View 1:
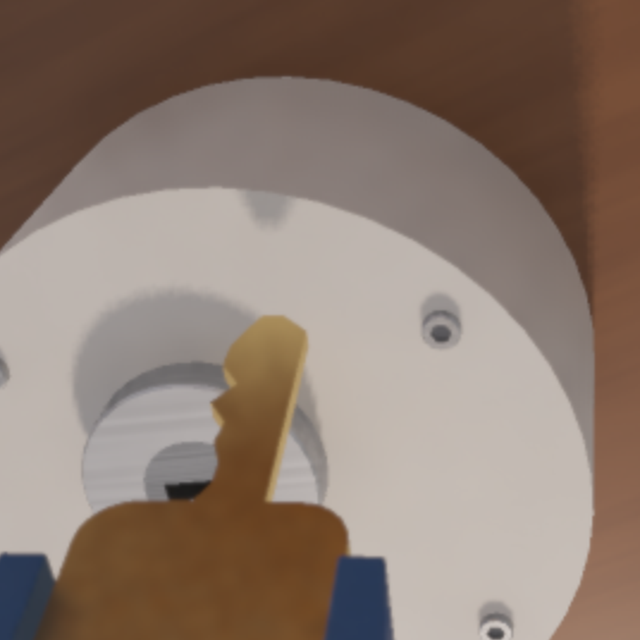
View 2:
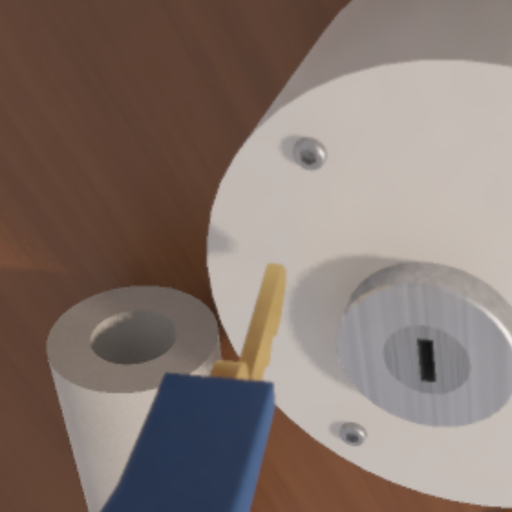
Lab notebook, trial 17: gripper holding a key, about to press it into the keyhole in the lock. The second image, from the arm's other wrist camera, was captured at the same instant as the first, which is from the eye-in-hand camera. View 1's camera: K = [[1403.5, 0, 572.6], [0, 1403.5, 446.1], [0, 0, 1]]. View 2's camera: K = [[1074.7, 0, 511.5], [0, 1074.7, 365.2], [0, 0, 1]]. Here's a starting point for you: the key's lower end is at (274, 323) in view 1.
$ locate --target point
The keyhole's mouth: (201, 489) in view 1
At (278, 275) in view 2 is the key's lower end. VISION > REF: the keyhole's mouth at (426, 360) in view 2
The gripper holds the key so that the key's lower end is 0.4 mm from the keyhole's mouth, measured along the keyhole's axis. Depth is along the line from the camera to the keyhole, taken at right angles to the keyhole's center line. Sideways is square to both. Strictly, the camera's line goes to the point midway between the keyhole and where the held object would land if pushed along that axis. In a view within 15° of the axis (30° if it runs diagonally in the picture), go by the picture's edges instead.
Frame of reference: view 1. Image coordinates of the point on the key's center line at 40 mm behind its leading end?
(210, 560)
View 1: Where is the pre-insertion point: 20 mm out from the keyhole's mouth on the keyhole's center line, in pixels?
(160, 582)
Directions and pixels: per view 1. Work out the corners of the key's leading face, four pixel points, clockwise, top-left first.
(262, 315), (284, 315), (286, 331), (264, 330)
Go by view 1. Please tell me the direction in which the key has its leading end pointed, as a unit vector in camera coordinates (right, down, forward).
[0.00, -0.66, 0.75]
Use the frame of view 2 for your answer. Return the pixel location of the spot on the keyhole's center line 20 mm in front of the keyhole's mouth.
(396, 445)
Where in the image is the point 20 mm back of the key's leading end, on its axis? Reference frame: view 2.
(256, 357)
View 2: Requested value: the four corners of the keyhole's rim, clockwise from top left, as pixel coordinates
(416, 338), (433, 339), (436, 382), (420, 380)
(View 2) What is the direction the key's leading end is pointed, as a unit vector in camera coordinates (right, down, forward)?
[0.00, -0.66, 0.75]
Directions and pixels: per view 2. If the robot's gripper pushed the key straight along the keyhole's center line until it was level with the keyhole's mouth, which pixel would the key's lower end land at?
(279, 273)
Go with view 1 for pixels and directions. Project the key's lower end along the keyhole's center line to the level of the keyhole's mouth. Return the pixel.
(275, 322)
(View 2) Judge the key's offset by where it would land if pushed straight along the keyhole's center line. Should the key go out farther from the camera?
Yes
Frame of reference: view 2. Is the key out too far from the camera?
No
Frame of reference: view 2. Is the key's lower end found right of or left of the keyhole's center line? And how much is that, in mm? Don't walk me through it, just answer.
Left, 27.4 mm
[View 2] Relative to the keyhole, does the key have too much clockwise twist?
Yes.
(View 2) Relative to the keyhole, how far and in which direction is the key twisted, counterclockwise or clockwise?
It's twisted 7.3° clockwise.
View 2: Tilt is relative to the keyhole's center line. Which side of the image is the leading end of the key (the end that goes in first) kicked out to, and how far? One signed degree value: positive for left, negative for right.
8.9°
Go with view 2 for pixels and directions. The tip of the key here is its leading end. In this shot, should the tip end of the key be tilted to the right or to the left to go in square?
It should be tilted to the right.
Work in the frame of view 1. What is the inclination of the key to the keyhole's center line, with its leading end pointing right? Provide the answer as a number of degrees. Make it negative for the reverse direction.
-5.1
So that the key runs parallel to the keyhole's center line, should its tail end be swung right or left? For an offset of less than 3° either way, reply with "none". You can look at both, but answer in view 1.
Left
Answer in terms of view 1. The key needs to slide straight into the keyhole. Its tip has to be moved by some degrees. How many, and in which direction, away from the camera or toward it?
8.2 degrees, away from the camera.
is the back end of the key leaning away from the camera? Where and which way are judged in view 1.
yes
